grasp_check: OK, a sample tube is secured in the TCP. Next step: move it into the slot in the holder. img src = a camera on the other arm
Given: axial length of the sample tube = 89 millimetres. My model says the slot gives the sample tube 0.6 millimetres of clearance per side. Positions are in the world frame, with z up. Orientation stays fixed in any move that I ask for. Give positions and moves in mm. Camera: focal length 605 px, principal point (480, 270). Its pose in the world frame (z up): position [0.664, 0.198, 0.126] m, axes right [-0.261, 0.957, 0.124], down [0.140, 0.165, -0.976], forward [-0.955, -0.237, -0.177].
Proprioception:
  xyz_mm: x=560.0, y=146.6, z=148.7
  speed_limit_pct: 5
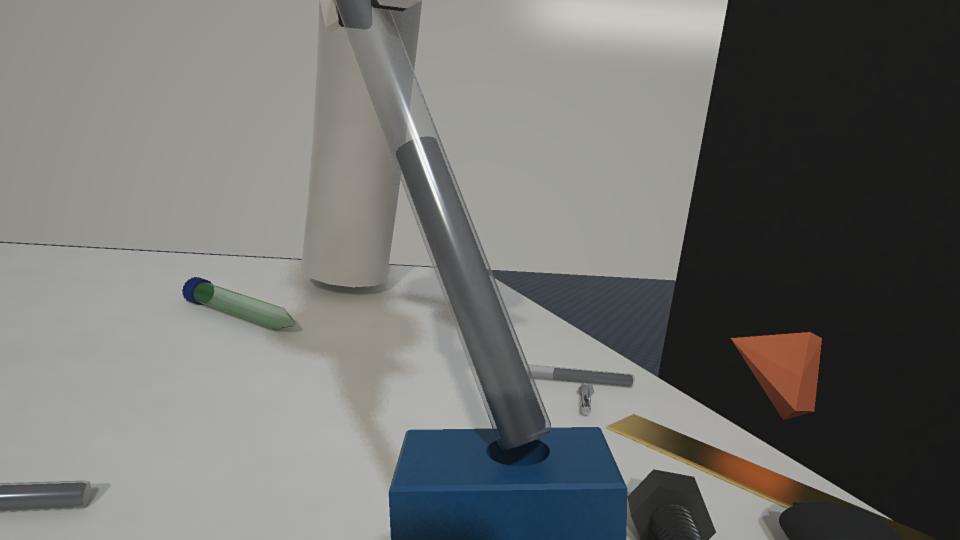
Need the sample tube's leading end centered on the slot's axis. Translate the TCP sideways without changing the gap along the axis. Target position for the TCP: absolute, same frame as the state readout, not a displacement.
x=558.5, y=144.9, z=148.5
